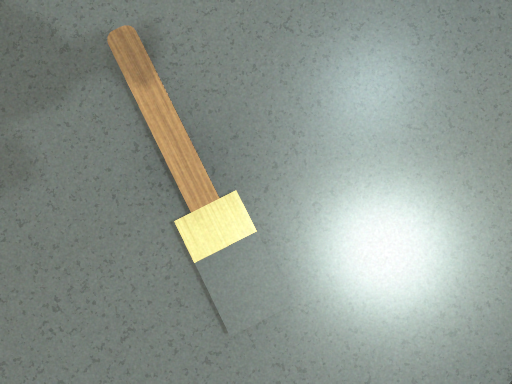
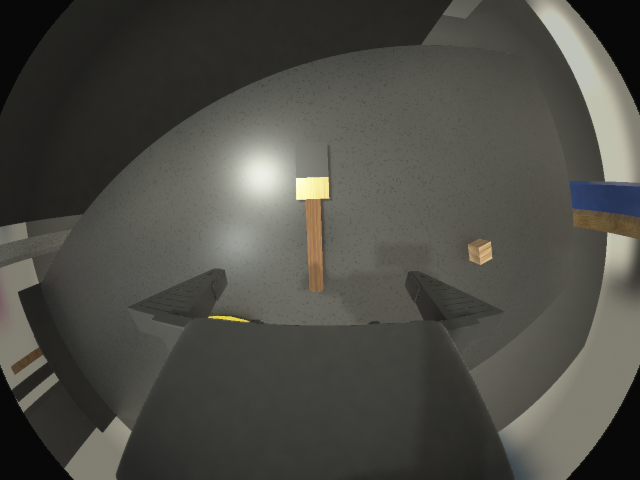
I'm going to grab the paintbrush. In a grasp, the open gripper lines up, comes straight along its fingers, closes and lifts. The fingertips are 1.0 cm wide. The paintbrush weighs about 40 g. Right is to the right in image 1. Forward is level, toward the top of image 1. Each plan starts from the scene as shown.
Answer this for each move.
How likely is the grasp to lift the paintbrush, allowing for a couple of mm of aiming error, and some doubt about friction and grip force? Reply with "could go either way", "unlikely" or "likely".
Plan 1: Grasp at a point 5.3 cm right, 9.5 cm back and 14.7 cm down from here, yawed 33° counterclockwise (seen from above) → unlikely
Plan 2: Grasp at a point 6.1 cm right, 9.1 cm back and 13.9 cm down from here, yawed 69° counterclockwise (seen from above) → unlikely
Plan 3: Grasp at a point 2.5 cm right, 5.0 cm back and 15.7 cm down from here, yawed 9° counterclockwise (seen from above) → could go either way
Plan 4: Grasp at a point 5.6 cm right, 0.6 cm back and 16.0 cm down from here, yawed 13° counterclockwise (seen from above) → unlikely
